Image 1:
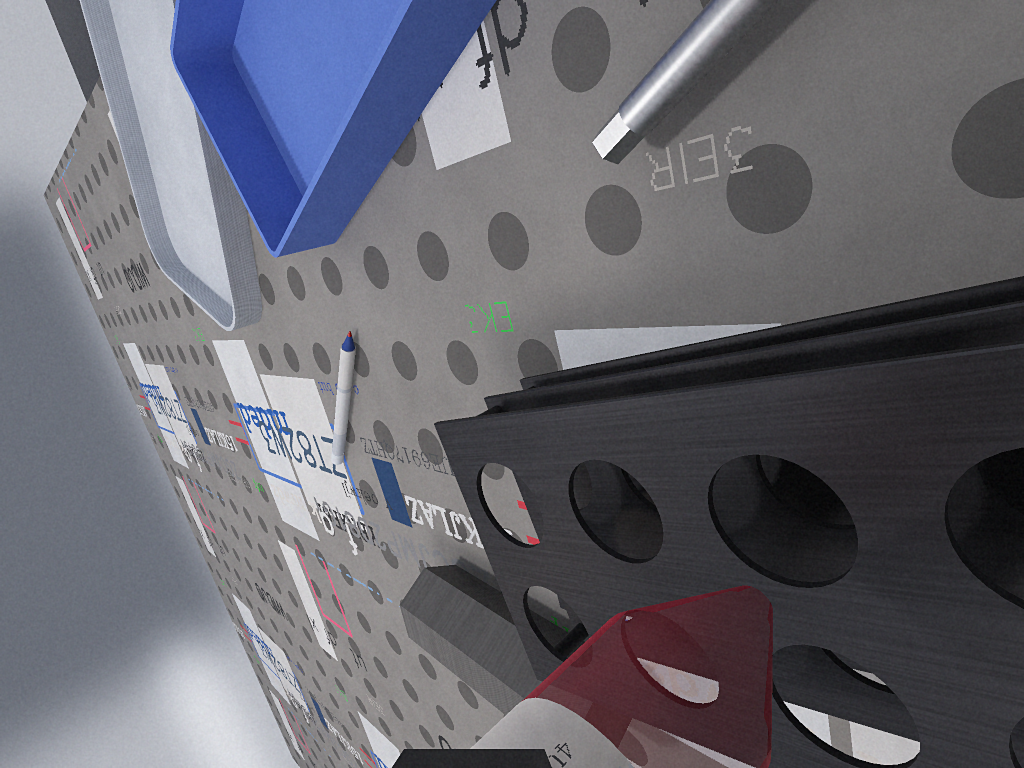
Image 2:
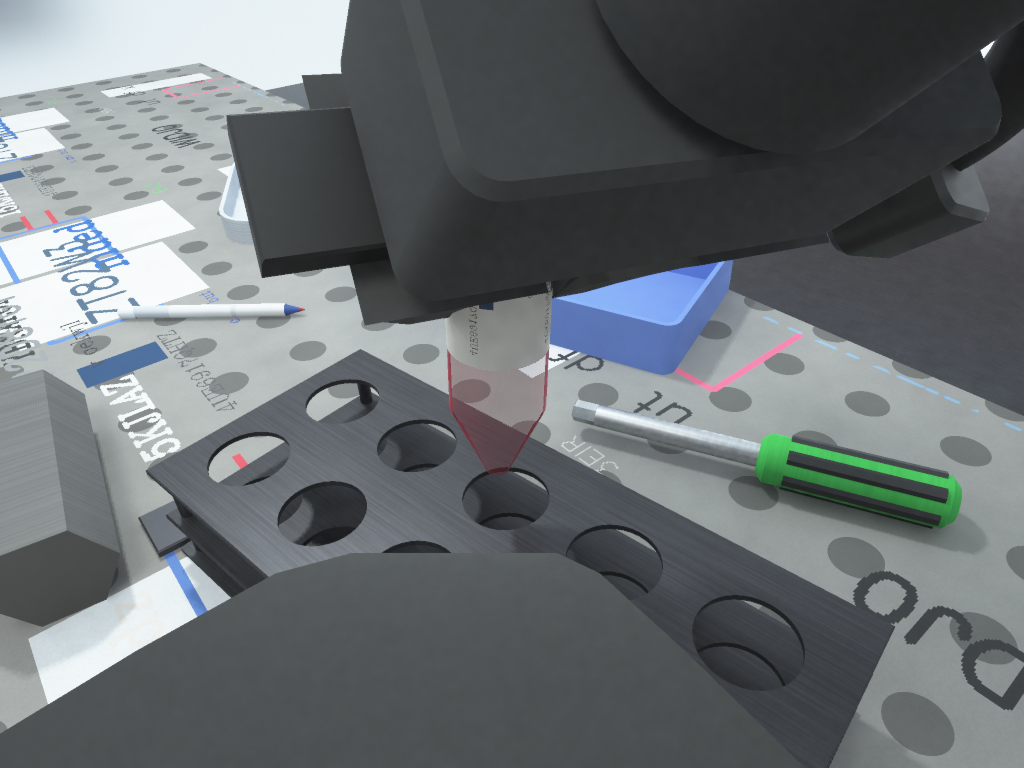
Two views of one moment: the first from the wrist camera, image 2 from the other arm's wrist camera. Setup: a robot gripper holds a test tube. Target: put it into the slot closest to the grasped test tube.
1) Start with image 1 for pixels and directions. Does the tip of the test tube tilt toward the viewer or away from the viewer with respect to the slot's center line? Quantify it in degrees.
away, 3°
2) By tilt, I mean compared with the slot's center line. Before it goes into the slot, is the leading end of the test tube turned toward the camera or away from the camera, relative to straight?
away
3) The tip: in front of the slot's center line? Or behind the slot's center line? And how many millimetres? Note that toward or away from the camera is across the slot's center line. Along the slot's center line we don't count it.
behind, 2.2 mm
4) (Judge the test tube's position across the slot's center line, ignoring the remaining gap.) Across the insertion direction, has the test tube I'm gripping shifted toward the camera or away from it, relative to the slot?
It has shifted away from the camera.
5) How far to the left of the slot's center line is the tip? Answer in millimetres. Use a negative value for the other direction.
-5.1
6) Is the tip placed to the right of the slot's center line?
yes
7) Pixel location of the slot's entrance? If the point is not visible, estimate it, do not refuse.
[776, 521]
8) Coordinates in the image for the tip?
[753, 603]
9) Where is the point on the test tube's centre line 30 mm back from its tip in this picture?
[648, 730]
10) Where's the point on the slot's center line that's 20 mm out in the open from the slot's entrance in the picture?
[722, 584]
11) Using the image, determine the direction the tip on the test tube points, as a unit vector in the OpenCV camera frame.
[0.71, -0.31, 0.64]
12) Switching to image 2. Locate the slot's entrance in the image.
[505, 497]
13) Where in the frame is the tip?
[497, 468]
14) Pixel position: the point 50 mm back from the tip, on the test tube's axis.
[498, 314]
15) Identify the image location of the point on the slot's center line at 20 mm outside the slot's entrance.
[503, 447]
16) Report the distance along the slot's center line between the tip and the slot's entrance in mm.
16.9 mm
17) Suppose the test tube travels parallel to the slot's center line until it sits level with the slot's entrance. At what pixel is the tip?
[500, 509]
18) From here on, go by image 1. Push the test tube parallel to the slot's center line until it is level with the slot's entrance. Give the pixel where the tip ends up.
[796, 548]
